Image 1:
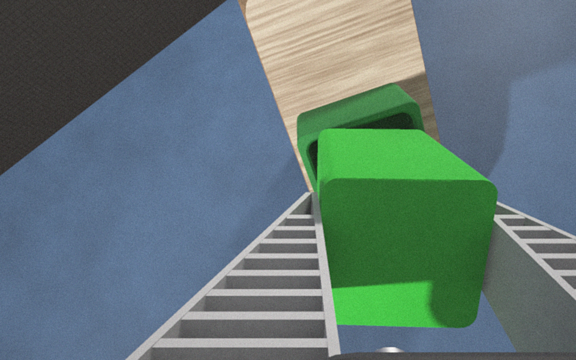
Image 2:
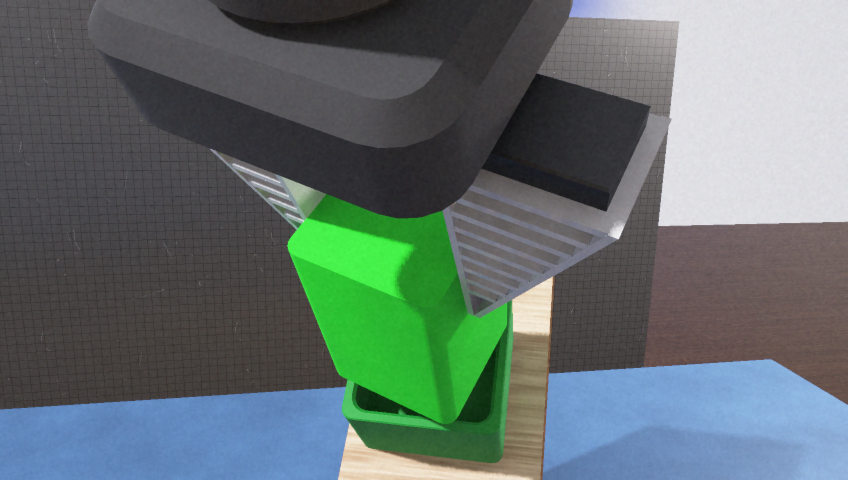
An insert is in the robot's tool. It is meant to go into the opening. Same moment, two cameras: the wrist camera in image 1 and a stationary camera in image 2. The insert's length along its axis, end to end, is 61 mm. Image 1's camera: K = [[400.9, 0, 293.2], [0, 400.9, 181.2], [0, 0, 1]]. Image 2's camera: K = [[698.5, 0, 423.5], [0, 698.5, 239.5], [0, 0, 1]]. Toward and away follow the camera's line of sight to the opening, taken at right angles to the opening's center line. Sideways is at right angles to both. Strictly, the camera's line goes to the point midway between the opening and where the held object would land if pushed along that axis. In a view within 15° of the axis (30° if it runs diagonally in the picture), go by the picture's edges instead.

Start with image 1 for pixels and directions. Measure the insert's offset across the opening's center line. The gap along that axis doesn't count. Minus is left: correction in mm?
1 mm

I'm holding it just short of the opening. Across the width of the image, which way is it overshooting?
To the left.

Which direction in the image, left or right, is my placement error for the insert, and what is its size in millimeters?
Left, 1 mm

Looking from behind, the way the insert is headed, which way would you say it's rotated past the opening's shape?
Clockwise.

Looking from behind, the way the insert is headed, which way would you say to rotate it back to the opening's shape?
Counterclockwise.

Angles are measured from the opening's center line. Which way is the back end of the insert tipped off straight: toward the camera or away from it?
The back end is tipped toward the camera.

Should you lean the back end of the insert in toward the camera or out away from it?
away
